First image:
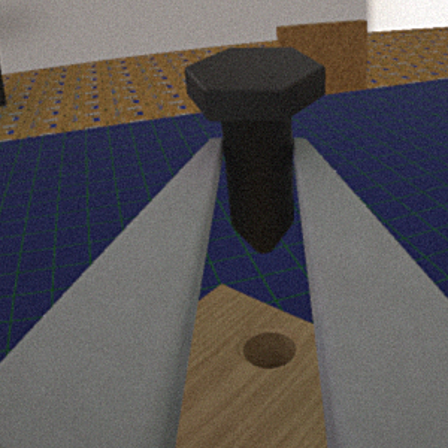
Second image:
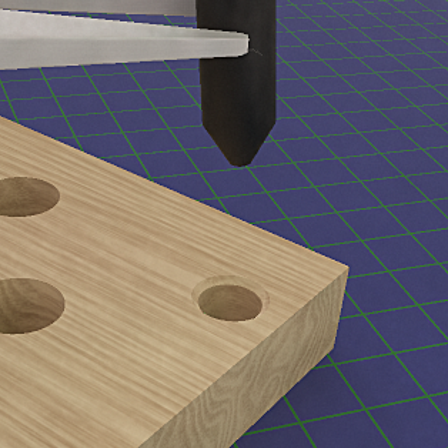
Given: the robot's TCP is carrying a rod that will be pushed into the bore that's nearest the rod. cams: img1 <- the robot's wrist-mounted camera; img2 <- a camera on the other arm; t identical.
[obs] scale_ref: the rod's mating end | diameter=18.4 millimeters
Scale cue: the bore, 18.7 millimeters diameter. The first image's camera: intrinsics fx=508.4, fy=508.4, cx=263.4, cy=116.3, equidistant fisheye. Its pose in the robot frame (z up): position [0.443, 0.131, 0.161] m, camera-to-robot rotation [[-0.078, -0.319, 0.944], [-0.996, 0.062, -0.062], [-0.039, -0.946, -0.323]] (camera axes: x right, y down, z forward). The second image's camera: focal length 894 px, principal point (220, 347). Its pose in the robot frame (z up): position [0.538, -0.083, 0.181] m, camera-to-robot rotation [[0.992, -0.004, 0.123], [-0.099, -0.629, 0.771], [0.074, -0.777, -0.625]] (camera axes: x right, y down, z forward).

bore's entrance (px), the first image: (269, 345)
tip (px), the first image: (264, 247)
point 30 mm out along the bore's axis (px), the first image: (266, 279)
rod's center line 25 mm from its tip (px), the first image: (259, 178)
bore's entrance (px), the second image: (230, 297)
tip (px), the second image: (240, 161)
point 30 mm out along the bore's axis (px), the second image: (239, 206)
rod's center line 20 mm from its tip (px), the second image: (238, 86)
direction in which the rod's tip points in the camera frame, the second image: [0.04, 0.78, 0.62]
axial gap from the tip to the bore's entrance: 43 mm
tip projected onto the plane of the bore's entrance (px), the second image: (227, 297)
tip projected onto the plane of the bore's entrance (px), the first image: (268, 347)
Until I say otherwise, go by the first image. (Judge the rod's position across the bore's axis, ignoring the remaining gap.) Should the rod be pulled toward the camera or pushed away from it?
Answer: pushed
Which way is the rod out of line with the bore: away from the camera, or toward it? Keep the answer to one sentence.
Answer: It is out of line toward the camera.
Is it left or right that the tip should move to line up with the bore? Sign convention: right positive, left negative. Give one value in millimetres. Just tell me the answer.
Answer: 0
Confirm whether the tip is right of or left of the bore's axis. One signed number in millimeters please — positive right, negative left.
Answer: 0
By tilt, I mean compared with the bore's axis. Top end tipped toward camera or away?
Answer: toward
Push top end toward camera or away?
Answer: away
